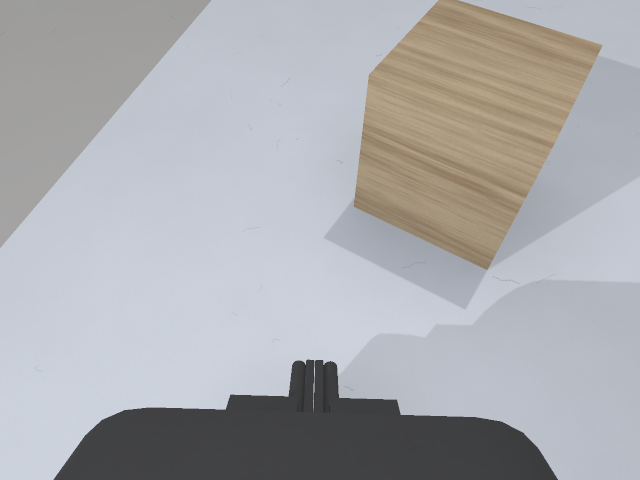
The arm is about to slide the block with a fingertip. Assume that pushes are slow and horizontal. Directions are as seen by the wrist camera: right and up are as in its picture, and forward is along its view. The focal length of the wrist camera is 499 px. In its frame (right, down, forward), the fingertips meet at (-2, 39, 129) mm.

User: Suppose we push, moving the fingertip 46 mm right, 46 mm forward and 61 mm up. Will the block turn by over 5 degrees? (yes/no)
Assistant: no
